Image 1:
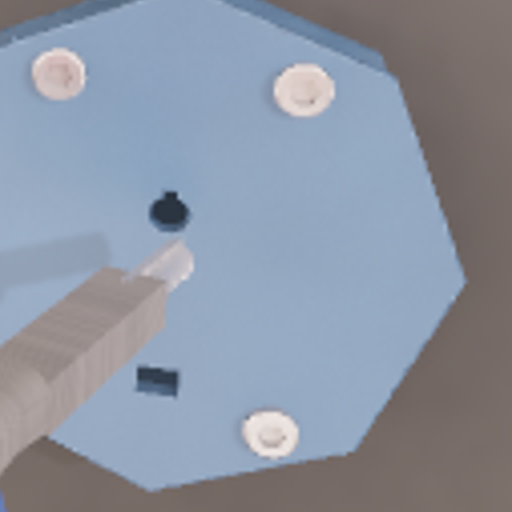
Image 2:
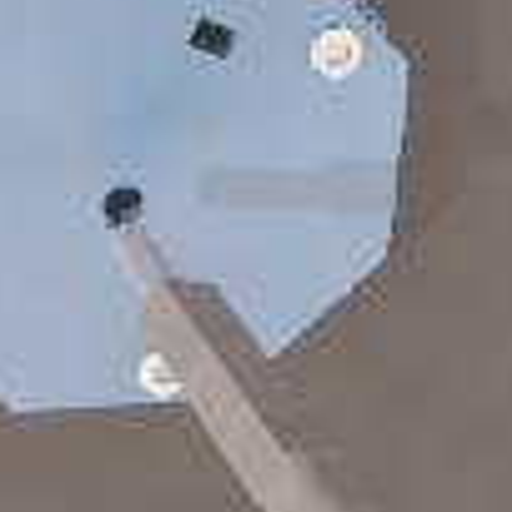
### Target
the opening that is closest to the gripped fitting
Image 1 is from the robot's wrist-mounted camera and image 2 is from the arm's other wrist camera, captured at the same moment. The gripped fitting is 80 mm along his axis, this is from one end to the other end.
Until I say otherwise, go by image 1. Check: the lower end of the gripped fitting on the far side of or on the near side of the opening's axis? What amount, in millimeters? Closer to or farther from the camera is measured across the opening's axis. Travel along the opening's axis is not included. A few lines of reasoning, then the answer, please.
Image 1: leading end at (177, 259), opening at (169, 215)
Image 2: leading end at (128, 236), opening at (124, 205)
Let g be the gap along the axis, d the offset away from image 1's camera, and s the offset to the right in image 1
s ≈ 1.2 mm
In image 1 it looks 5.1 mm out along the axis: 0.33 g + 0.94 d - 0.01 s = 5.1
In image 2 it looks 3.5 mm out along the axis: 0.48 g - 0.72 d - 0.5 s = 3.5
Solving: g = 10.9 mm, d = 1.6 mm
Answer: Far side, 1.6 mm
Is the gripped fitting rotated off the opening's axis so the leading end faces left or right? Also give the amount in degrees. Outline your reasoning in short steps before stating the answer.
Leading end at (177, 259)
30 mm back along its center line: (62, 357)
If it were straight, that would be at (171, 375)
The difference has a component of 111.0 px left
At about 10.78 px/mm, that's 111.0 / 10.78 = 10.3 mm
Its tail end leans asin(10.3 / 30) = 20° that way, so its leading end points right
Answer: Right, 20°
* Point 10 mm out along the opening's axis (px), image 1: (167, 243)
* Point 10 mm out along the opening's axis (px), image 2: (131, 247)
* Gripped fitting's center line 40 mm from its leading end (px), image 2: (301, 480)
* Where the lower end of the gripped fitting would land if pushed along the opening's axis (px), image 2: (120, 190)
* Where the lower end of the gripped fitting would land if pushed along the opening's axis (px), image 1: (178, 227)
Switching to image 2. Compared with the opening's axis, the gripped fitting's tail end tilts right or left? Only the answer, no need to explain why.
Right
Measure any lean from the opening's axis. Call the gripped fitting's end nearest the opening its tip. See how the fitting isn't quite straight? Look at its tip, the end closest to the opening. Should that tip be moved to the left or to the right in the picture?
Right
